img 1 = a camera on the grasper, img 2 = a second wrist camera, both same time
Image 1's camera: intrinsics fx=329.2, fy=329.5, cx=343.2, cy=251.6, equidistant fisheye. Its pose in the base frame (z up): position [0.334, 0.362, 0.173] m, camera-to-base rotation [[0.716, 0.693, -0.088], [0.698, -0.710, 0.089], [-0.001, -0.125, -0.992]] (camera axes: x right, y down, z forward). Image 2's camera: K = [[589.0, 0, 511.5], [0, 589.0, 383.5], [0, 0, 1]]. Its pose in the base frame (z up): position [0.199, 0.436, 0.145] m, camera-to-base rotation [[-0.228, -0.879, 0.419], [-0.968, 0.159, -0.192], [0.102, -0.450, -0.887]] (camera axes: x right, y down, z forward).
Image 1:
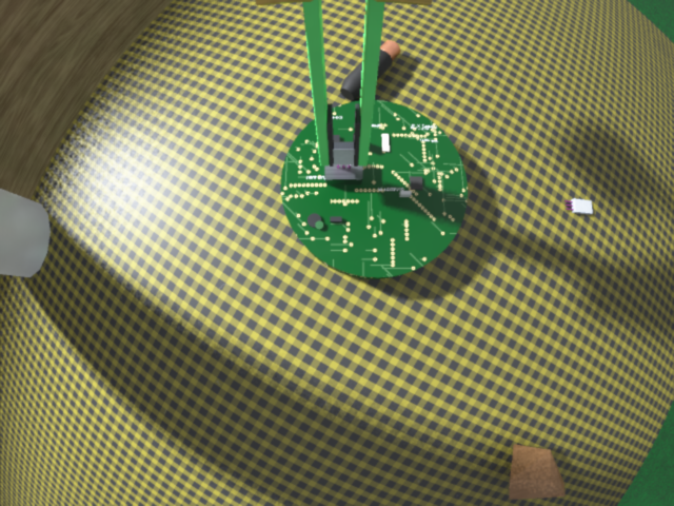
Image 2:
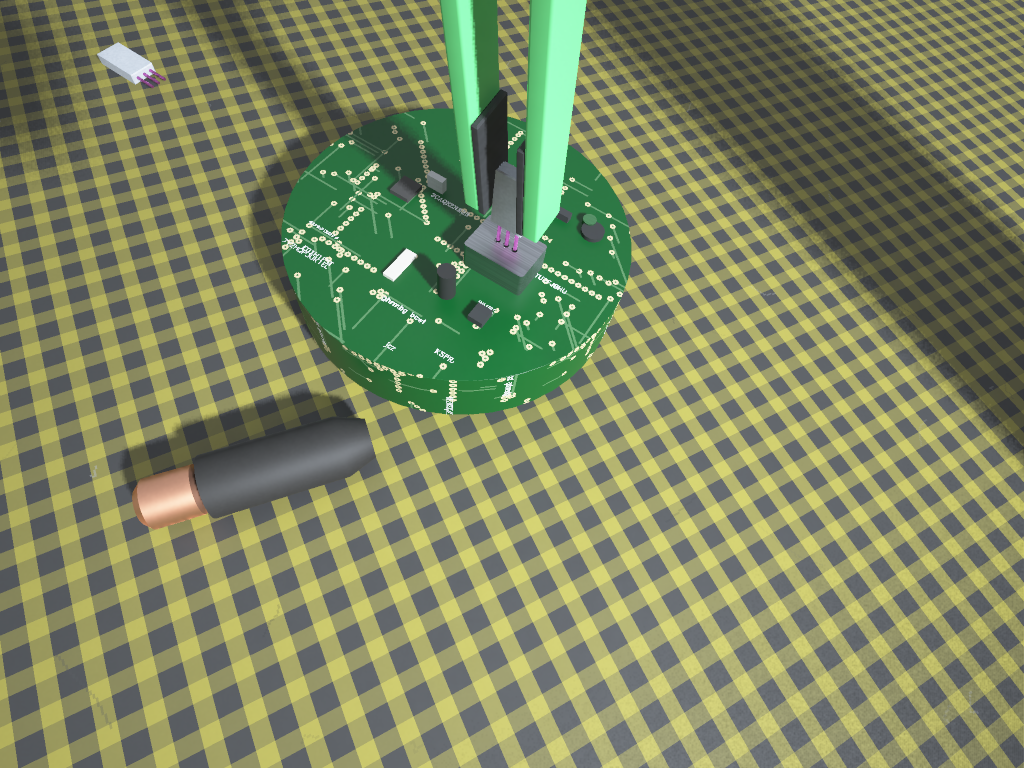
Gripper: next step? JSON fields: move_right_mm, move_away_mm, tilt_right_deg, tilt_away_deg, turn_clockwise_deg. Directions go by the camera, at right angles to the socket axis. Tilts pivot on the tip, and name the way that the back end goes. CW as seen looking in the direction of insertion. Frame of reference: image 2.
{"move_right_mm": -0.1, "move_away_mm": -0.2, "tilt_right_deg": 0, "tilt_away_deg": 0, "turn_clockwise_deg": 0}
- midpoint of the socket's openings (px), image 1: (343, 166)
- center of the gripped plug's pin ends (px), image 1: (343, 167)
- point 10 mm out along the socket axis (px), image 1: (343, 158)
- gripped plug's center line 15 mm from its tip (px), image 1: (343, 154)
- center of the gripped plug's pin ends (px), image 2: (506, 244)
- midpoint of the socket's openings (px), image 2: (506, 245)
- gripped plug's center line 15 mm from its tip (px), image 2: (512, 201)
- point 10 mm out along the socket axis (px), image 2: (509, 217)
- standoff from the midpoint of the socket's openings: 0.2 mm
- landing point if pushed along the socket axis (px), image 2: (506, 244)
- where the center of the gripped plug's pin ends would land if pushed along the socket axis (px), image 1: (343, 167)
